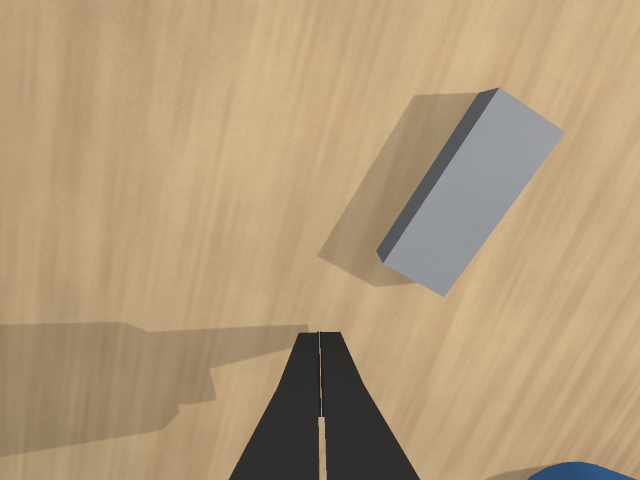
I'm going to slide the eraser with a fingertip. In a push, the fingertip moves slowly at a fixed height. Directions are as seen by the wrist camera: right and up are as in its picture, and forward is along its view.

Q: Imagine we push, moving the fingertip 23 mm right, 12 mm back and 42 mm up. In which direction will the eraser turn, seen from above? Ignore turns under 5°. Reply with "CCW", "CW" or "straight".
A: CW

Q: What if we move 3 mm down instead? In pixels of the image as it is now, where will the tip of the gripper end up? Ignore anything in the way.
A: (319, 349)

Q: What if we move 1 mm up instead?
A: (319, 338)
